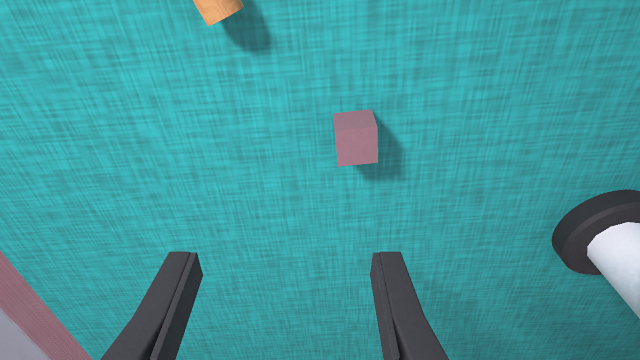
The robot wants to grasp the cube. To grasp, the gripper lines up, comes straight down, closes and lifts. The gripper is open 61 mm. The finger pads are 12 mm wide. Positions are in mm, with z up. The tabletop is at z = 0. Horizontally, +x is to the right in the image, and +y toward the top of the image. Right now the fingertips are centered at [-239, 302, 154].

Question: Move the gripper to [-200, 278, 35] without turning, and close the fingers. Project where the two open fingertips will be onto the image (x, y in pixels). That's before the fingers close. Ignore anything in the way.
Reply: [311, 152] and [401, 152]

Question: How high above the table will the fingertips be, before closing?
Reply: 35 mm

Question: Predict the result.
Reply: The fingers miss it, and close on air.

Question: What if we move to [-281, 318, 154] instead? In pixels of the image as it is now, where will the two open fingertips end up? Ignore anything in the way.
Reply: [64, 232] and [249, 232]

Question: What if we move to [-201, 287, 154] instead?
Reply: [307, 289] and [465, 289]

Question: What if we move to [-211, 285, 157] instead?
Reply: [280, 300] and [441, 300]

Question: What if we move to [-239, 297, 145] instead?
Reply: [209, 255] and [366, 255]

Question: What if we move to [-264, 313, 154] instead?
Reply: [119, 241] and [300, 241]

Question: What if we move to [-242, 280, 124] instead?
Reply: [220, 247] and [352, 247]

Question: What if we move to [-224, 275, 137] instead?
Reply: [255, 275] and [393, 275]
